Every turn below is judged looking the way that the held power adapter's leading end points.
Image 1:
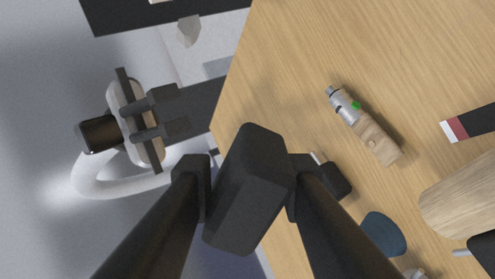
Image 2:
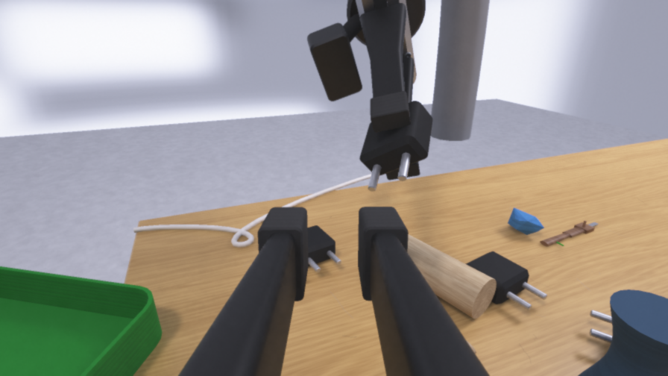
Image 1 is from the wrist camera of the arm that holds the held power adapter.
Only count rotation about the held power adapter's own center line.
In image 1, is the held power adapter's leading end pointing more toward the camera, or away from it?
away
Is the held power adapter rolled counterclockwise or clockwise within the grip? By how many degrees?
clockwise, 25°
